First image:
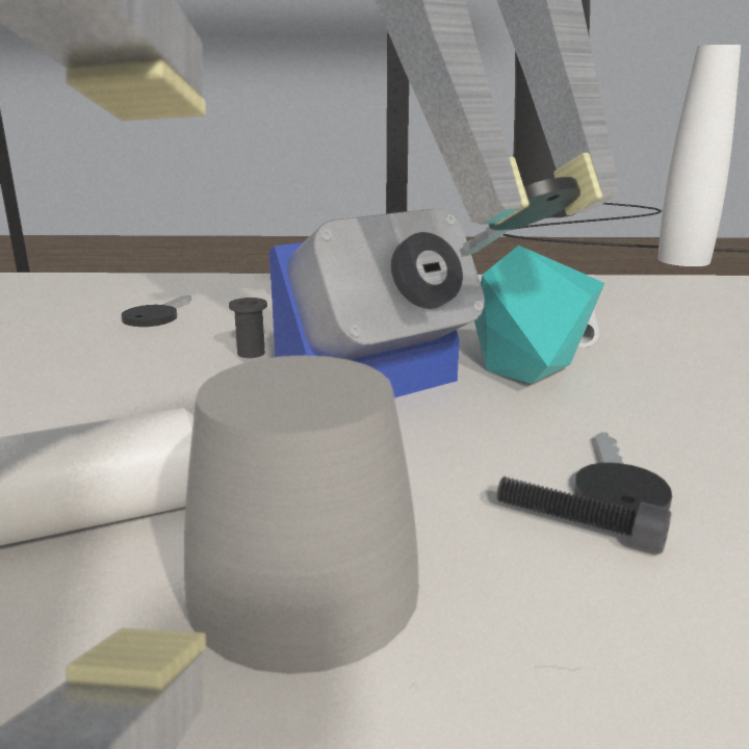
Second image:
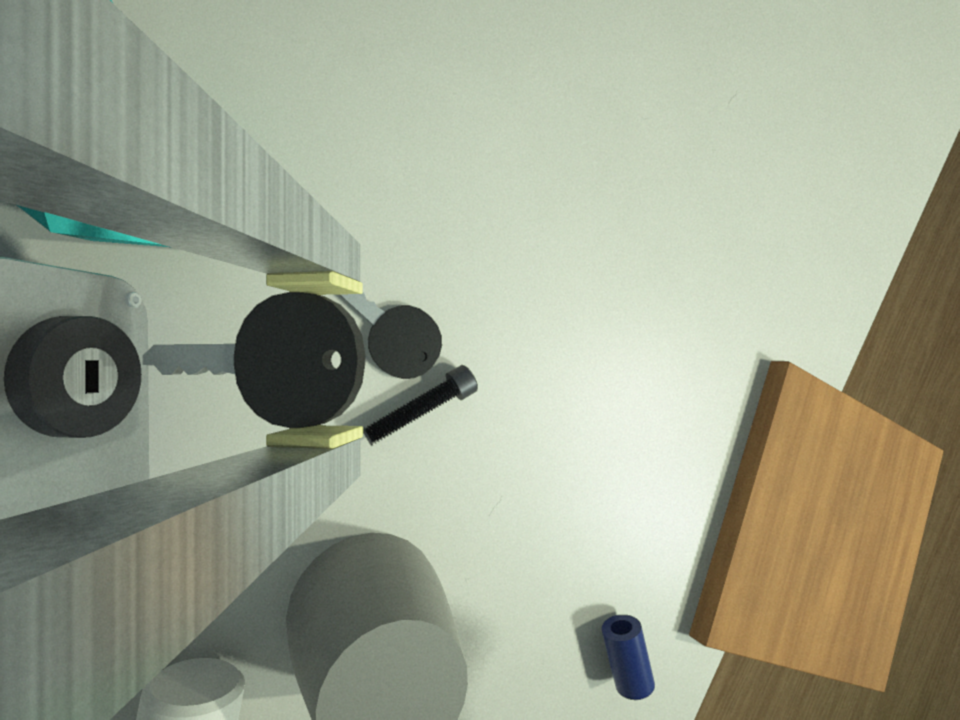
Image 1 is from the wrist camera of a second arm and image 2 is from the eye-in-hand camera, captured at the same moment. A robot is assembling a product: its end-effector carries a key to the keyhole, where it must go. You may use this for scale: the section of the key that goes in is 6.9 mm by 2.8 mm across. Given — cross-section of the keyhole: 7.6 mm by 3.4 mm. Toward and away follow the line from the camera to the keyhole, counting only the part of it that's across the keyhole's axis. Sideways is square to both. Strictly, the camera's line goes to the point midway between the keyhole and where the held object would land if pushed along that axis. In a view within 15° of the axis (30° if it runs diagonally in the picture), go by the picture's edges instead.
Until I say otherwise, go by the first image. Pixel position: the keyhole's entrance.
(431, 267)
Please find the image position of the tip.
(462, 252)
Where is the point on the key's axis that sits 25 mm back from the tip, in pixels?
(507, 221)
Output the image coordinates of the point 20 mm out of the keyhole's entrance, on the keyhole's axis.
(463, 246)
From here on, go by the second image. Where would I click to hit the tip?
(147, 360)
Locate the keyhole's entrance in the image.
(91, 376)
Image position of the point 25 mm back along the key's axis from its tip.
(247, 360)
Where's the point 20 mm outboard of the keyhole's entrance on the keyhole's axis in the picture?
(168, 377)
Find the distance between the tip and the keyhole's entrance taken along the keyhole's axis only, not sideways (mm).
14 mm
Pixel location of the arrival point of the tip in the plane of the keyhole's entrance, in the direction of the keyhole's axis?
(93, 360)
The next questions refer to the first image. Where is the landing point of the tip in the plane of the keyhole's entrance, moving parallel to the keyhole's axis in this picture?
(440, 267)
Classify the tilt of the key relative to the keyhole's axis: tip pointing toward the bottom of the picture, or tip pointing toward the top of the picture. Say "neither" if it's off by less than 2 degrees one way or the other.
neither
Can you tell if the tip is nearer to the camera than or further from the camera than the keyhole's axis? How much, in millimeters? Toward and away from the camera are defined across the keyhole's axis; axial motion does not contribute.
further, 3 mm
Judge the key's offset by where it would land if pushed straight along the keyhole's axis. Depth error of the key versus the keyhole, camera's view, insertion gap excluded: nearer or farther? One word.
farther
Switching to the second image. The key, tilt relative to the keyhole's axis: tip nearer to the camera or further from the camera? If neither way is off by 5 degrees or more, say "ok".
ok
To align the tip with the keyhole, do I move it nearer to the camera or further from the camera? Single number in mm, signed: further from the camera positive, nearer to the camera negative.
0
